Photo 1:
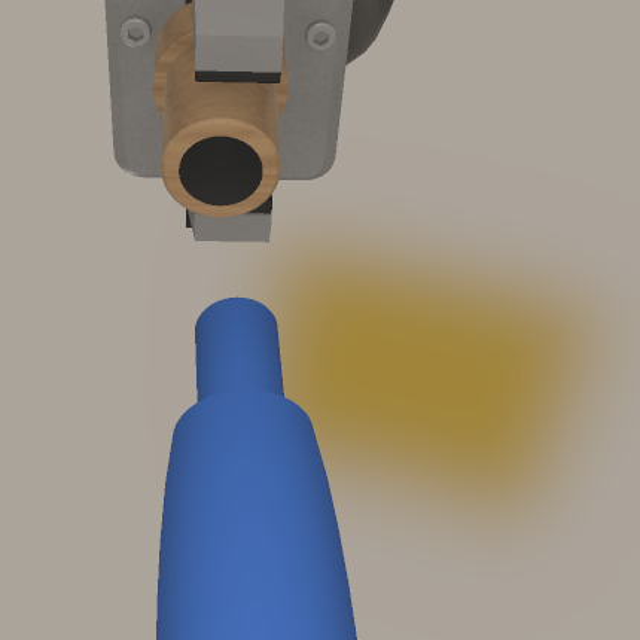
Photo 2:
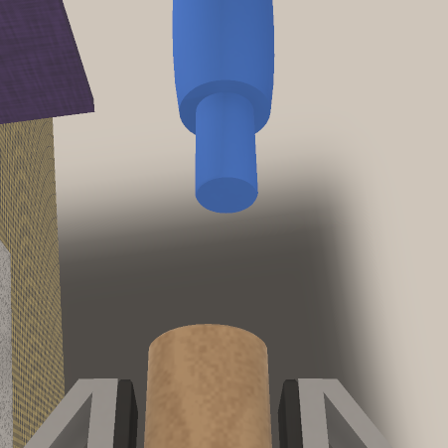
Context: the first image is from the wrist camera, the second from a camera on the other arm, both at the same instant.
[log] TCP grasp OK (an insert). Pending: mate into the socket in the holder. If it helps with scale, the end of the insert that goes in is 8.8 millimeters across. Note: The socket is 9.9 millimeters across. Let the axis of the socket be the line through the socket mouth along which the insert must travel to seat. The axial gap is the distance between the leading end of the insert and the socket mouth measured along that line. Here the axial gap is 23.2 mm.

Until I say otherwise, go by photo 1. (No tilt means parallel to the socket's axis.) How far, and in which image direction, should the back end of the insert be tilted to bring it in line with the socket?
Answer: 2° to the left
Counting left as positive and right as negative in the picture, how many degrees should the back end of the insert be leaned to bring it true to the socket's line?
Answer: 2°
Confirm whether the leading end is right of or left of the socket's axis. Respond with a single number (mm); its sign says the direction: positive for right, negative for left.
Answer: 1.5
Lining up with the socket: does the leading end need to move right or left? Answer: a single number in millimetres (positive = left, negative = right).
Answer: 1.5
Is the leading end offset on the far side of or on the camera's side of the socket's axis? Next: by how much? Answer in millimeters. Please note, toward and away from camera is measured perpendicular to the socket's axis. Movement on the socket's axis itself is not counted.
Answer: Far side, 2.6 mm
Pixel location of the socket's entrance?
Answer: [220, 171]
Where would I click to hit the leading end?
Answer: [236, 326]
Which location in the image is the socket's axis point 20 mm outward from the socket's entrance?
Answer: [221, 287]
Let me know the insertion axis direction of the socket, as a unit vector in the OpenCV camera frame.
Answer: [-0.01, -0.78, 0.63]
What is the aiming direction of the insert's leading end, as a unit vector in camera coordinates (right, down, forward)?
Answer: [-0.05, -0.77, 0.63]
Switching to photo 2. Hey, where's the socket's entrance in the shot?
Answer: [208, 348]
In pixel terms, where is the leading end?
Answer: [226, 195]
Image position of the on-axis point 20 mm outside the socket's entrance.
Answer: [207, 208]
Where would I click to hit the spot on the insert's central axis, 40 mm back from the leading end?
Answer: [222, 8]
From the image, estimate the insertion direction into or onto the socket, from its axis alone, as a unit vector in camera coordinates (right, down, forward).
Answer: [0.00, 0.78, -0.63]
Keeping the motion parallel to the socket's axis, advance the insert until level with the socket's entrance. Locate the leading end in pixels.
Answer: [229, 354]
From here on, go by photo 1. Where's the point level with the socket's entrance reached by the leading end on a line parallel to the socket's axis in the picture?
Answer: [233, 190]
